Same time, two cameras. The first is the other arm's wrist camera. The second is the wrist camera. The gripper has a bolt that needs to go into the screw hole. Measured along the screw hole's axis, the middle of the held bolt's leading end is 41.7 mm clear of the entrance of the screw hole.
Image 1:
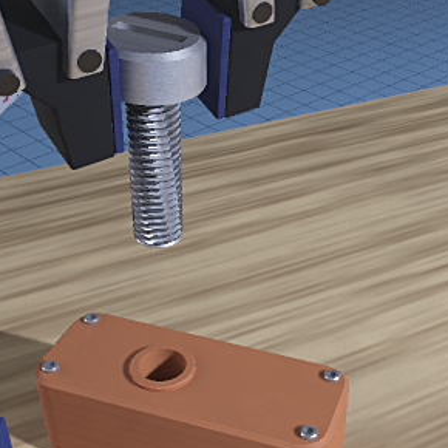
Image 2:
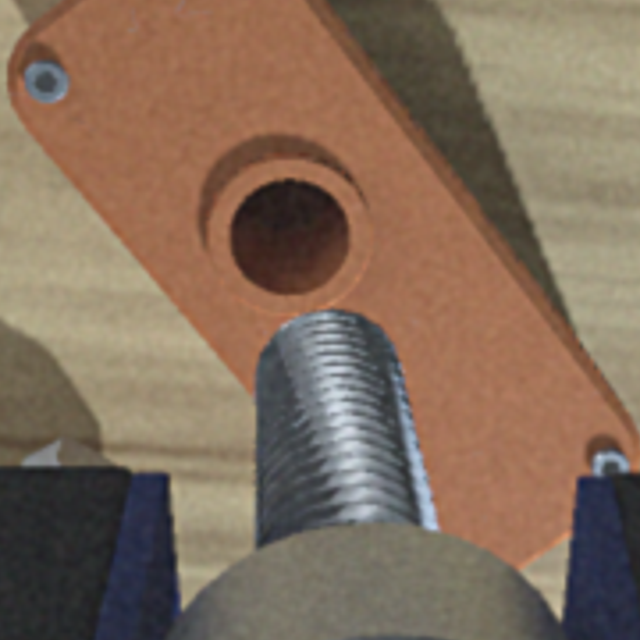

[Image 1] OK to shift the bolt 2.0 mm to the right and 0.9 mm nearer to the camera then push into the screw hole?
Not yet. That move goes the wrong way. Swing the bolt's tail end 5 deg further from the camera, pivoting on its tip. Move the bolt 2.0 mm to the left and 0.9 mm nearer to the camera. Then push it straight in.
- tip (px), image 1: (158, 234)
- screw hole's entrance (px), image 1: (162, 364)
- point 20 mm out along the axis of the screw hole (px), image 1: (157, 307)
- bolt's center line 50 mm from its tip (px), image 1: (149, 37)
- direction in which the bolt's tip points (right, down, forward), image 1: [-0.09, 0.75, 0.65]
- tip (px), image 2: (328, 373)
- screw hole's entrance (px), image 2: (290, 237)
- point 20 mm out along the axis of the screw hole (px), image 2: (294, 292)
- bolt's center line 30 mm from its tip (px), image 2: (351, 591)
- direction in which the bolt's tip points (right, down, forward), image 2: [-0.09, -0.35, 0.93]
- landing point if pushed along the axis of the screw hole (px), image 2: (309, 237)
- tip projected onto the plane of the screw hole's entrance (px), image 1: (169, 361)
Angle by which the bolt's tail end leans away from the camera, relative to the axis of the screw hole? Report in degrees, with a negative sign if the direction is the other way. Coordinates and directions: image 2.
5
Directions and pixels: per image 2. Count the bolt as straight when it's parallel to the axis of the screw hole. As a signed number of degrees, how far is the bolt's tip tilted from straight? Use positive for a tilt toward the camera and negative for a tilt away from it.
+5°
